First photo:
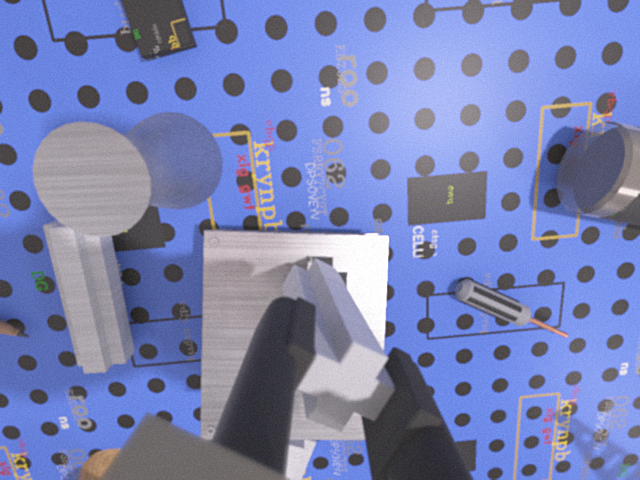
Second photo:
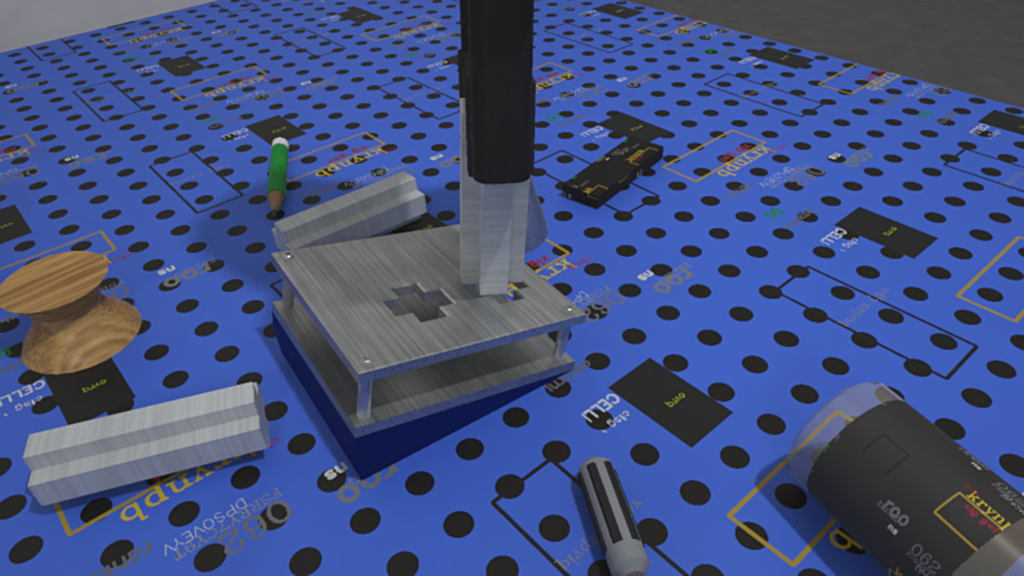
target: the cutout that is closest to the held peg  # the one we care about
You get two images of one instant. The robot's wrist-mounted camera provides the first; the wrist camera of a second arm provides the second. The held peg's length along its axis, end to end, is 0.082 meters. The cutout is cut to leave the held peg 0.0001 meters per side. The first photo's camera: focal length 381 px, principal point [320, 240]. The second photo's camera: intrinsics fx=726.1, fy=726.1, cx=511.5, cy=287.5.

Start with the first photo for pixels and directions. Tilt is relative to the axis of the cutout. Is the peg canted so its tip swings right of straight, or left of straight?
Left
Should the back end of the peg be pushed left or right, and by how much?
Left, 5°
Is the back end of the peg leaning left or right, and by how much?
Right, 5°
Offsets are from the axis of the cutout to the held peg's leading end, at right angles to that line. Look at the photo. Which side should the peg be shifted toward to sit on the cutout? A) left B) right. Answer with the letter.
B
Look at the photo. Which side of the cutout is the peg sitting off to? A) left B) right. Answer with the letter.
A
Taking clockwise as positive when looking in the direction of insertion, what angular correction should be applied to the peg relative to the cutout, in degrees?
-27°
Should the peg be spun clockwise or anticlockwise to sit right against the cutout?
anticlockwise
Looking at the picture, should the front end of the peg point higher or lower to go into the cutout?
lower
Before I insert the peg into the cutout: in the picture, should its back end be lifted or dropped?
Lifted
